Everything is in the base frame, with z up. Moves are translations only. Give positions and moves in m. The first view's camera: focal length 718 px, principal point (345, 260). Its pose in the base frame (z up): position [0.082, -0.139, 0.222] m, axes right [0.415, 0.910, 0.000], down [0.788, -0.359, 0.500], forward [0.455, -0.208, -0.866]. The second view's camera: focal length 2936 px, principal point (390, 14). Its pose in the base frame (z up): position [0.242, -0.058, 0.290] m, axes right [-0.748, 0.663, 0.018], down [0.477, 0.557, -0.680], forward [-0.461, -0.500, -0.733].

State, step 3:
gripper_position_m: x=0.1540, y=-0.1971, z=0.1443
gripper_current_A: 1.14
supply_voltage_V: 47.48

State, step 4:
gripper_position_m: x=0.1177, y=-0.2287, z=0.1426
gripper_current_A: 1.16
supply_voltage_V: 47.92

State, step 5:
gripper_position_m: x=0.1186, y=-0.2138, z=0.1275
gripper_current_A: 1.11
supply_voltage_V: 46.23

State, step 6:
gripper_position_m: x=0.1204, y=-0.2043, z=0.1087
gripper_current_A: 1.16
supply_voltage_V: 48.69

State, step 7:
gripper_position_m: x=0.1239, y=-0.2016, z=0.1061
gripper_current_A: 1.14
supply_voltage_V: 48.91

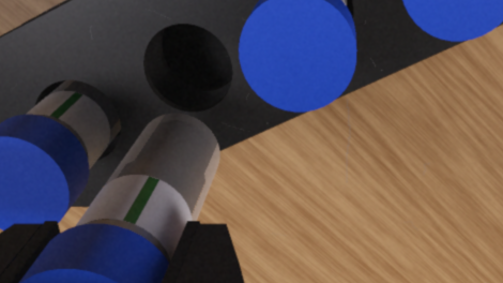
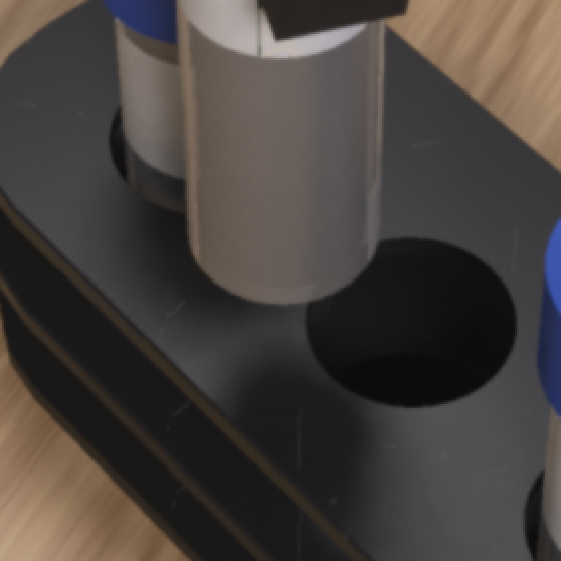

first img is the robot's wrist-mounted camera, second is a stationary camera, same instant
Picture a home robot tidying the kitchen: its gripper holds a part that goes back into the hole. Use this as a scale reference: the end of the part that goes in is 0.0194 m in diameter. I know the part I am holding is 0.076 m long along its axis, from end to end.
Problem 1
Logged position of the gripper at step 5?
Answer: x=0.1186, y=-0.2138, z=0.1275

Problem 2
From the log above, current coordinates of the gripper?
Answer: x=0.1239, y=-0.2016, z=0.1061

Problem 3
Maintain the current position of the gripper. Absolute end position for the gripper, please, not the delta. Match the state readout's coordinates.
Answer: x=0.1239, y=-0.2016, z=0.1061

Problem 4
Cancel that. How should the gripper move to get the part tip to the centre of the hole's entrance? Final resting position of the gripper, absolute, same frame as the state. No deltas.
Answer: x=0.1108, y=-0.1962, z=0.0856
